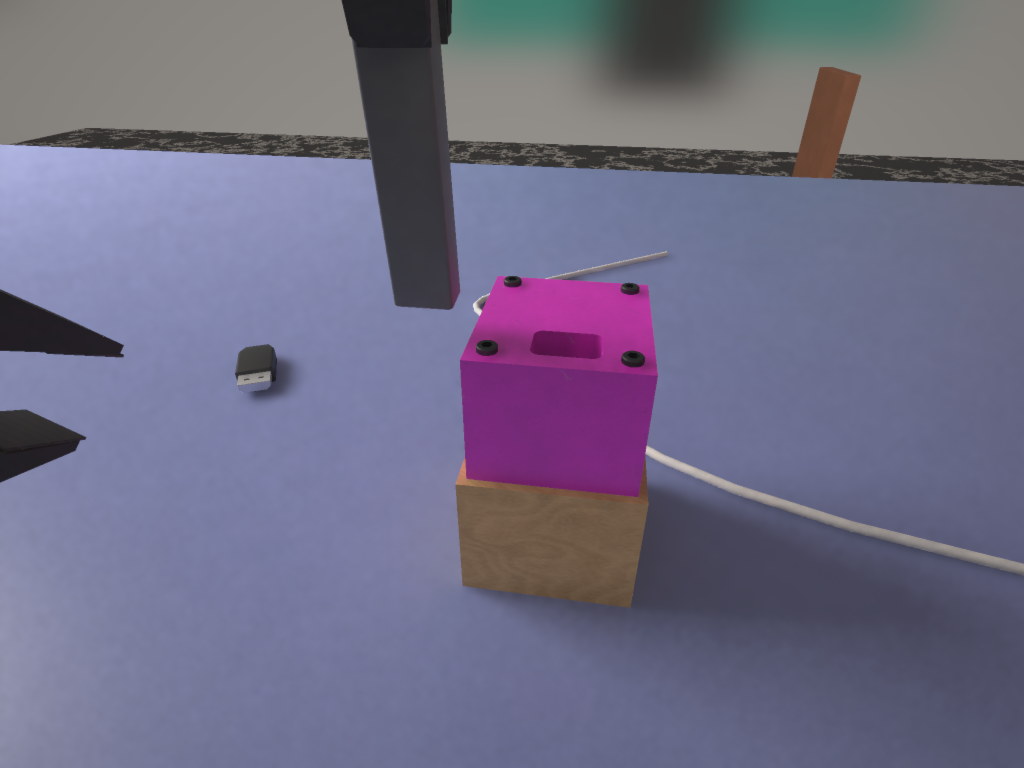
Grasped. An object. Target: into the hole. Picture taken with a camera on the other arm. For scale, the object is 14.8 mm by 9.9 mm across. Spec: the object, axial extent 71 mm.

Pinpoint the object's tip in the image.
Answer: (428, 298)

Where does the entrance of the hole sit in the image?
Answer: (567, 344)

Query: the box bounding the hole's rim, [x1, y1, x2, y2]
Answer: [528, 329, 603, 359]

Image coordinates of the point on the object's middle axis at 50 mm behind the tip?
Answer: (401, 76)

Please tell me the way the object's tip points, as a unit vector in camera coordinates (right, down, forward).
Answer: [0.01, 0.78, 0.63]

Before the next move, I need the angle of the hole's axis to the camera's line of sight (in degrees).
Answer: 61.3°

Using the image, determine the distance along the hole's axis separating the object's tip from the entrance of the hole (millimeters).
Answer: 8.6 mm

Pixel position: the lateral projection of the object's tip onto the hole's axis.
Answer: (569, 312)

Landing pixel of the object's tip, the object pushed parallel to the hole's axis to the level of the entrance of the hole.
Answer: (430, 329)

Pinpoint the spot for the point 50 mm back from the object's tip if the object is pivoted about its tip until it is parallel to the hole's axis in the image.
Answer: (409, 72)

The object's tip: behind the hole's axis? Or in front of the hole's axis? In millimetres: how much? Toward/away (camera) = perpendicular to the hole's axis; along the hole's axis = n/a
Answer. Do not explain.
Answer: Behind, 8.7 mm

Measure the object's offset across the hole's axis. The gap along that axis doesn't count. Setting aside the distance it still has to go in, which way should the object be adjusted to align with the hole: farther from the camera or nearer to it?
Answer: Nearer

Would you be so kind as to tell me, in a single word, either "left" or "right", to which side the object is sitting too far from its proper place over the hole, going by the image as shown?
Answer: left

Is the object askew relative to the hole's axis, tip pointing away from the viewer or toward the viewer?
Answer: Away

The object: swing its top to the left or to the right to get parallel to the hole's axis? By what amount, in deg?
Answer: Right, 1.0°

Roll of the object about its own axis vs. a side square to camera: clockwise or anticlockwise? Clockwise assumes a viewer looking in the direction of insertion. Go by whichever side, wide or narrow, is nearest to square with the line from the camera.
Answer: Clockwise

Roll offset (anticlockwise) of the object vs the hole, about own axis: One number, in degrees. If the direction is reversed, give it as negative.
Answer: 0.2
